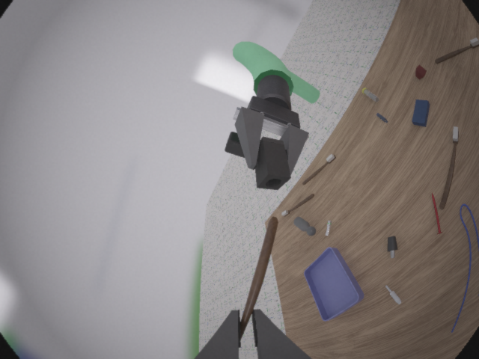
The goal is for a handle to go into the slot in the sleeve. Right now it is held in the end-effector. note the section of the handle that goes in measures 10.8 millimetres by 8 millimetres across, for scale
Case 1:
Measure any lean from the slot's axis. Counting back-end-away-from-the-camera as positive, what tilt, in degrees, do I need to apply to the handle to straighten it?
8 degrees
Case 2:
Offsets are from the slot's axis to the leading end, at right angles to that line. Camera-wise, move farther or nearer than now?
Nearer
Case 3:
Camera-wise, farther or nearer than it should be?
Farther
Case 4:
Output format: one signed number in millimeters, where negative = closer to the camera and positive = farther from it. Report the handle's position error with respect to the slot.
5.1
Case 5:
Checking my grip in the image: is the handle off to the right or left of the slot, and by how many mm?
Left, 2.7 mm
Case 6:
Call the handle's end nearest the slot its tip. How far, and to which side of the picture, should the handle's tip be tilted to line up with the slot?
17° to the left
